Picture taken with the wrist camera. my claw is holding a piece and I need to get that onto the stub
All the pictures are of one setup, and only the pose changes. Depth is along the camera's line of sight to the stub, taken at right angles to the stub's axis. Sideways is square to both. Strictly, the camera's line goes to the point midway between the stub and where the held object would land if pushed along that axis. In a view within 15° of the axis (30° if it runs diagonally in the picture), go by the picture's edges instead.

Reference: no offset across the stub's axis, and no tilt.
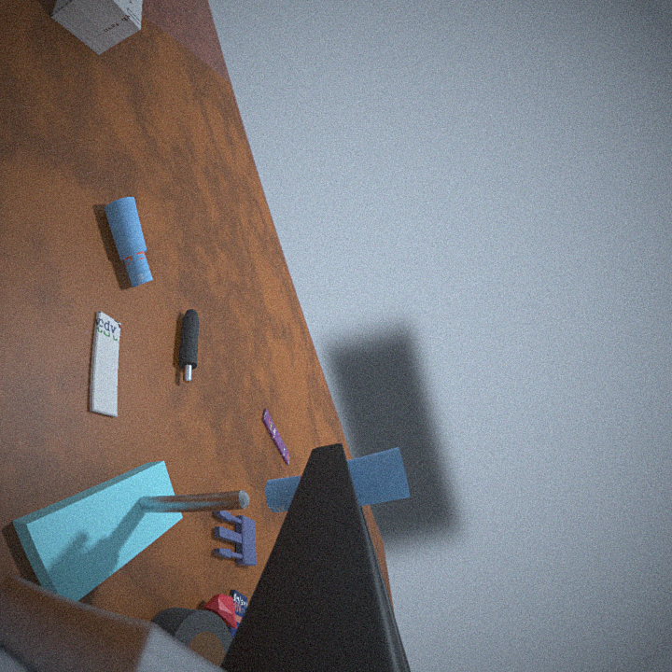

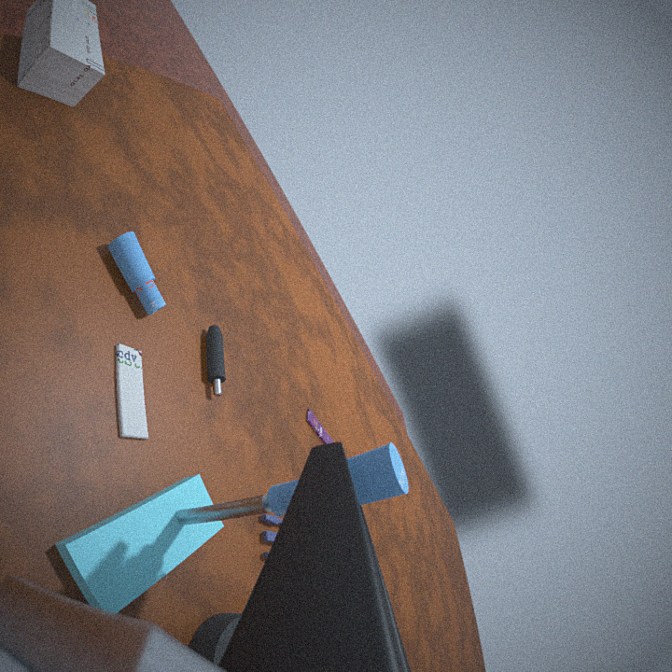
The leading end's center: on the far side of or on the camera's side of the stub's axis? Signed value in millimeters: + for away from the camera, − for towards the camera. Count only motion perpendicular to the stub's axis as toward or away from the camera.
0.0
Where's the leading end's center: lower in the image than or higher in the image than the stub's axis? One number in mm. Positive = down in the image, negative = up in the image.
-0.1
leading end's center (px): [276, 501]

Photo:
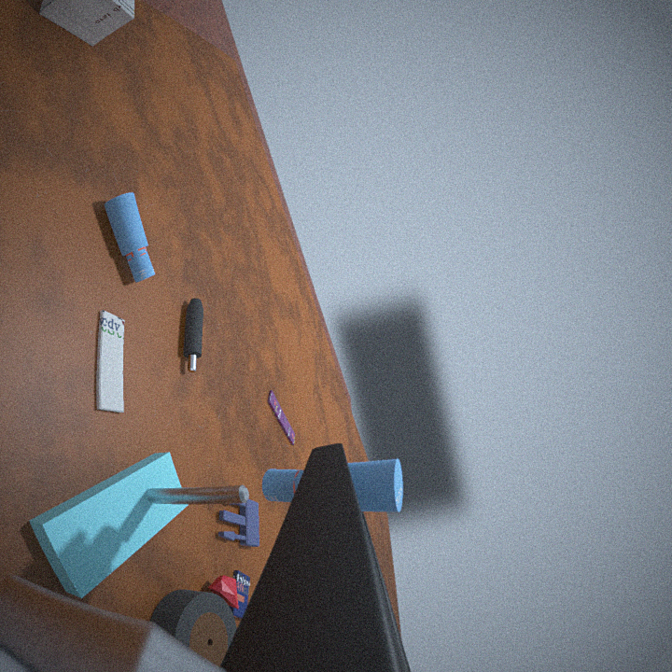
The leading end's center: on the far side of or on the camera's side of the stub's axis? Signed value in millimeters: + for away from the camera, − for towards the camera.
-2.5
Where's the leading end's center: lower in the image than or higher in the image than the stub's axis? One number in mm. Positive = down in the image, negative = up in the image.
-2.7
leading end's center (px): [270, 484]

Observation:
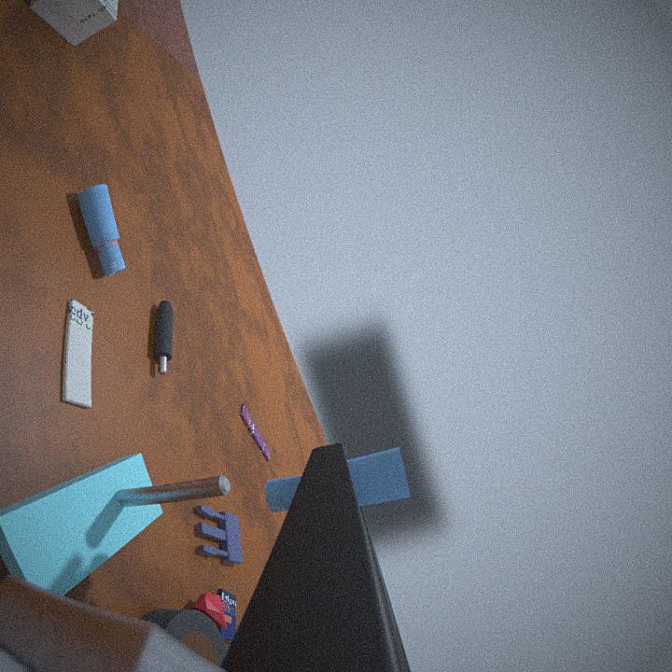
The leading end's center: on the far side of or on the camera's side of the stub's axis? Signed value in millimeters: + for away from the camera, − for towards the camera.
7.6
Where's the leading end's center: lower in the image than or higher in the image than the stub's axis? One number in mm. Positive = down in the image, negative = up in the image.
6.8
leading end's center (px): [271, 496]

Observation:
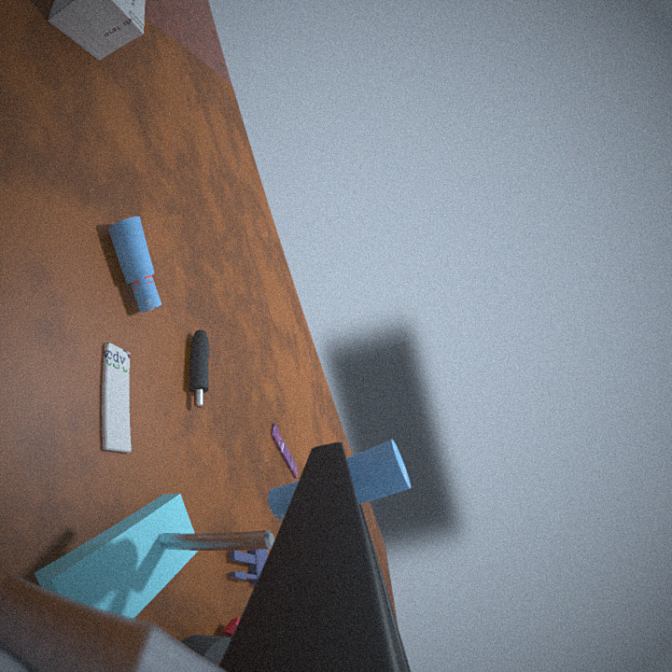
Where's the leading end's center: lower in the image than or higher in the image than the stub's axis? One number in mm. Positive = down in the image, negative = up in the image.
-12.8
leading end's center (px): [276, 504]

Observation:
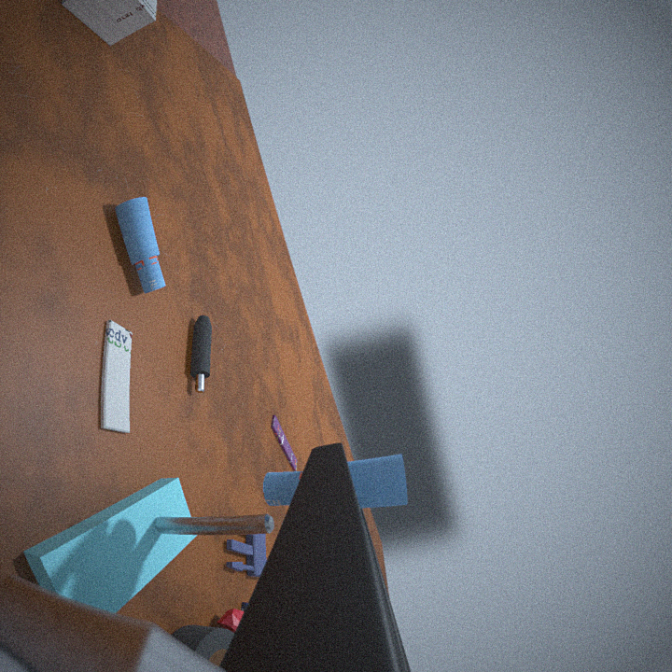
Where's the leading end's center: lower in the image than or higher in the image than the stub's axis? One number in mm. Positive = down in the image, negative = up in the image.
-12.4
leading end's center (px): [268, 489]
